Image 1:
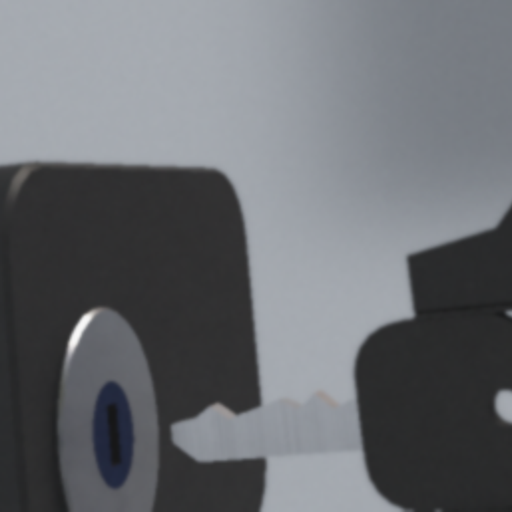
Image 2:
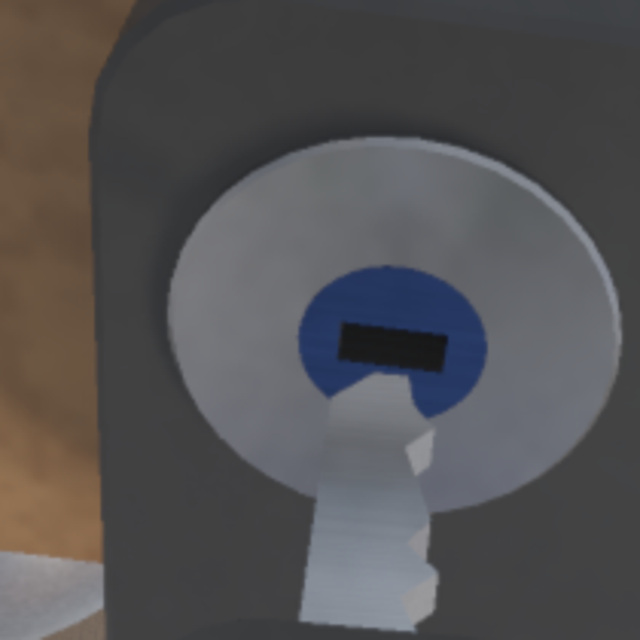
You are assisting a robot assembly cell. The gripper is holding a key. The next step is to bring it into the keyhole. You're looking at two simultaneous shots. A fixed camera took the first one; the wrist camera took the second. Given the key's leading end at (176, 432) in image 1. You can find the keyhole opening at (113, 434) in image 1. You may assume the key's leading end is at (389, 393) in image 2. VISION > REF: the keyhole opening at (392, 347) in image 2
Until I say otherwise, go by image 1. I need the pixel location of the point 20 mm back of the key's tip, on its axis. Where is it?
(337, 419)
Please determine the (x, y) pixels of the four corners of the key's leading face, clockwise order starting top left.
(171, 425), (180, 421), (182, 438), (173, 442)
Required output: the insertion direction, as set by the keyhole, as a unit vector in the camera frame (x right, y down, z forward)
[-0.95, 0.12, 0.30]
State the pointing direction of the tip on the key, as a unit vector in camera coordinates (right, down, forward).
[-0.93, 0.14, 0.34]
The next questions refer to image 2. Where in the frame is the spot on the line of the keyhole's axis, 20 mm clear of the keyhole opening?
(366, 545)
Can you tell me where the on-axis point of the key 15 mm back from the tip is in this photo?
(375, 550)
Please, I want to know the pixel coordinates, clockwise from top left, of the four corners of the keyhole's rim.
(340, 320), (448, 334), (443, 373), (336, 359)
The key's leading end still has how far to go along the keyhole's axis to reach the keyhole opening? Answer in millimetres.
9.3 mm
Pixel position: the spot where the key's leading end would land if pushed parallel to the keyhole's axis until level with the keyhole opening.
(400, 309)
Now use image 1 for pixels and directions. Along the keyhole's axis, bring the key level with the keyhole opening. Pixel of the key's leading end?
(103, 436)
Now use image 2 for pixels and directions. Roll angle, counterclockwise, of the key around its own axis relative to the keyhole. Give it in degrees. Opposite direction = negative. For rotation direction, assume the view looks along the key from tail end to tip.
1
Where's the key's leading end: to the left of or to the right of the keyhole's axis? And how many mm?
0.2 mm right
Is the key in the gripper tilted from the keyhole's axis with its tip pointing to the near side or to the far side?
far side
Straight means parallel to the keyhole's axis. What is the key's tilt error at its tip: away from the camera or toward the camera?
The tip is off by 2° away from the camera.
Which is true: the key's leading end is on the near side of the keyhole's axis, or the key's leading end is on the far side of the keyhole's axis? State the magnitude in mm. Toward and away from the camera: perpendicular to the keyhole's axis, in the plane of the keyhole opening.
3.1 mm to the near side
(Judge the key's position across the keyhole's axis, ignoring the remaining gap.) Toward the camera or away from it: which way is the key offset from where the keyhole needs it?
Toward
